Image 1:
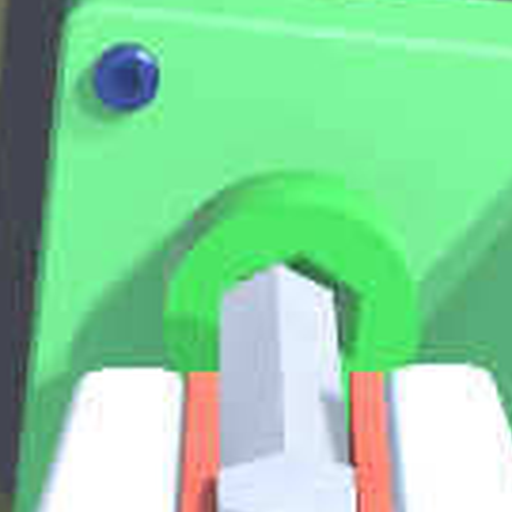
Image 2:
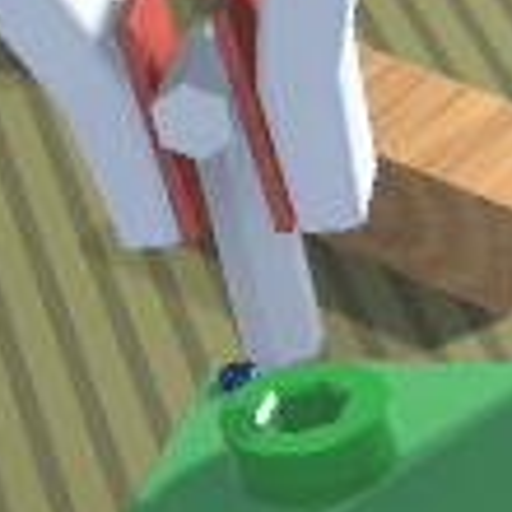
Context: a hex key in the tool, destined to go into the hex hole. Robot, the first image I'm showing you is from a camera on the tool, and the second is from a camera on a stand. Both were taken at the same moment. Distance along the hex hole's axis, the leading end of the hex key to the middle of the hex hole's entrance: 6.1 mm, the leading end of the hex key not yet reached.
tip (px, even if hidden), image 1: (277, 319)
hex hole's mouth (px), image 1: (292, 322)
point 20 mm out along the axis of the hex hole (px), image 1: (298, 433)
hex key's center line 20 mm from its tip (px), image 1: (282, 434)
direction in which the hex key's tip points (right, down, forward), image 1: [-0.03, -0.32, 0.95]
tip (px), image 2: (286, 350)
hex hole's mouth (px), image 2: (303, 406)
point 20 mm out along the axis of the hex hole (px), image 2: (266, 259)
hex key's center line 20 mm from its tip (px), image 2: (249, 202)
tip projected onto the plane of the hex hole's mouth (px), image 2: (297, 393)
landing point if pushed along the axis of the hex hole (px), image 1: (275, 289)
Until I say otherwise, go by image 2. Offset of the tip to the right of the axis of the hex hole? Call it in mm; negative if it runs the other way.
-0.4
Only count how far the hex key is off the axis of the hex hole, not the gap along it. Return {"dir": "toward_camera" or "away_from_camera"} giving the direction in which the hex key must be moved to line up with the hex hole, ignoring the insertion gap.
{"dir": "toward_camera"}
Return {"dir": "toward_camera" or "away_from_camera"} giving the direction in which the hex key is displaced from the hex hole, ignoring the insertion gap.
{"dir": "away_from_camera"}
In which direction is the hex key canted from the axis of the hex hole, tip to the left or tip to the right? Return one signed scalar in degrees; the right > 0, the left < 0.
0
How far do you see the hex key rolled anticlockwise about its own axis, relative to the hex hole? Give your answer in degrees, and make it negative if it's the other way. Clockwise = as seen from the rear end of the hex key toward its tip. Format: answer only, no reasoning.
+8
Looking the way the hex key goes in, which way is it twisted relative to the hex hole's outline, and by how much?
Counterclockwise, 8°
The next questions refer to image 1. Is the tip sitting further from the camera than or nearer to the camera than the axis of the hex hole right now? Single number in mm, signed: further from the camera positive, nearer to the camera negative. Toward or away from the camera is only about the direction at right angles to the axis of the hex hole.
-2.9
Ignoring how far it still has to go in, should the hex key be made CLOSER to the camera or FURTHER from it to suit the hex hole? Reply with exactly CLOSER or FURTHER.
FURTHER
